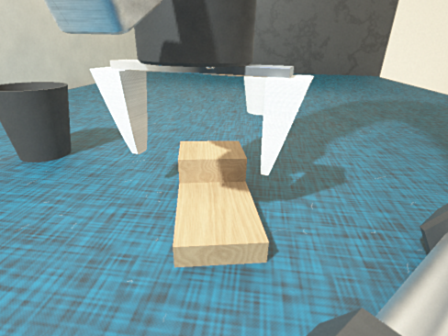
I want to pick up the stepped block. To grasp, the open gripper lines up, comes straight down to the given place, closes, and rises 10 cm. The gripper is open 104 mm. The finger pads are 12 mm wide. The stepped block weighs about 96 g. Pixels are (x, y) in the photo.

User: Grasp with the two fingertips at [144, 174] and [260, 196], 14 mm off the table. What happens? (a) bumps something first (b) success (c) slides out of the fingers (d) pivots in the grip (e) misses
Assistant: c
